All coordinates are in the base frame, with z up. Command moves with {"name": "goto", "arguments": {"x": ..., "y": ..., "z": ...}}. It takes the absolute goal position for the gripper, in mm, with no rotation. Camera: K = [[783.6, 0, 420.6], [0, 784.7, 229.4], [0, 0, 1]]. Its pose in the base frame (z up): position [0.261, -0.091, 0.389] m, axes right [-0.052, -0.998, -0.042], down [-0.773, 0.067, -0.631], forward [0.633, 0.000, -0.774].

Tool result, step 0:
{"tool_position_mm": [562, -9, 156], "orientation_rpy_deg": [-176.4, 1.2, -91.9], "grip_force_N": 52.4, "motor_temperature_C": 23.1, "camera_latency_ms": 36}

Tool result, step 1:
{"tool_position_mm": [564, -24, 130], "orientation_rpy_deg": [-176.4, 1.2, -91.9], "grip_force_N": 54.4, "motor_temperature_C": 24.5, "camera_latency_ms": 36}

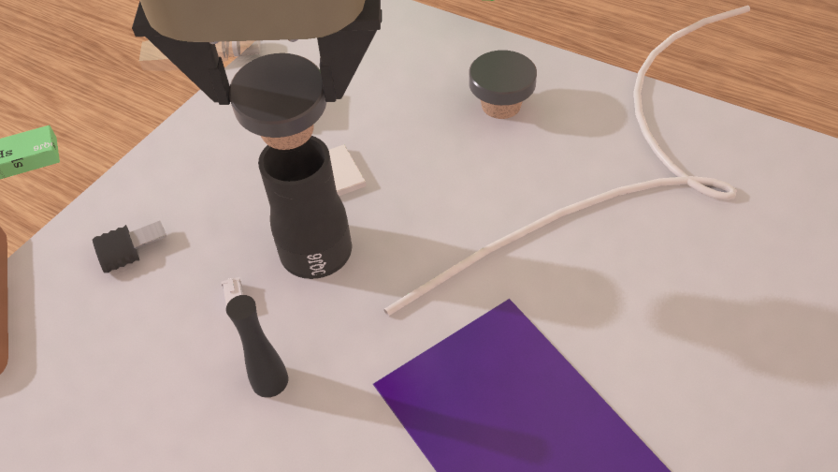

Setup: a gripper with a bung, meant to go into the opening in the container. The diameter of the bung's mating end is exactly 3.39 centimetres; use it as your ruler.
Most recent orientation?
[-176.4, 1.2, -91.9]
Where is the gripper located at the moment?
[564, -24, 130]
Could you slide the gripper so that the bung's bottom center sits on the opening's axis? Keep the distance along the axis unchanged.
{"name": "goto", "arguments": {"x": 564, "y": -24, "z": 130}}
